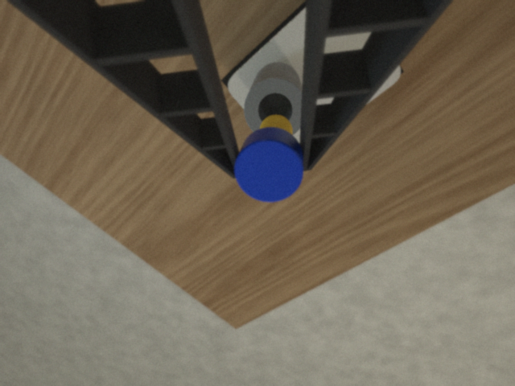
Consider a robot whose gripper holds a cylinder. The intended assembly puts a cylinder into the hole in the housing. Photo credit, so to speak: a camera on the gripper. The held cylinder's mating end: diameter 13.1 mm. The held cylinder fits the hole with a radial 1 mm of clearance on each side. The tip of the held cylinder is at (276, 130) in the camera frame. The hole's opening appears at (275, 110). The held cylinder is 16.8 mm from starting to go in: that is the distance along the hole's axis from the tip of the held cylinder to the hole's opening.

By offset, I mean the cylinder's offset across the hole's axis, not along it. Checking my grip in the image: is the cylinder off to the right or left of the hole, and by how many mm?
Right, 0.8 mm
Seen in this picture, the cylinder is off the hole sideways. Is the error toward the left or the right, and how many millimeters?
Toward the right, 0.8 mm
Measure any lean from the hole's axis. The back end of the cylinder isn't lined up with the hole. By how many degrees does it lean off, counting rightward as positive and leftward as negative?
-2°
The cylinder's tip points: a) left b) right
b
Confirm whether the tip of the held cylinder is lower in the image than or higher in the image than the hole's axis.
Lower
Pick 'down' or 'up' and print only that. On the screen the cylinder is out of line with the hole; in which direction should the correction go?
up
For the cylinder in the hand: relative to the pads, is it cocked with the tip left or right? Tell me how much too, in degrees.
6° right
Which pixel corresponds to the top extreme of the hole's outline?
(275, 93)
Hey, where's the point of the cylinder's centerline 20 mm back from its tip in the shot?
(273, 147)
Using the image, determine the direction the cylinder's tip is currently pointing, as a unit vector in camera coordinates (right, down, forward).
[0.10, -0.47, 0.88]
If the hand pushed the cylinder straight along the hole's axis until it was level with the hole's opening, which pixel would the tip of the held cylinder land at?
(276, 119)
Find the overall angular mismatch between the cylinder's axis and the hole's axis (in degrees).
2
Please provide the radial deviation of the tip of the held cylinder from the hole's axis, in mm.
3.9
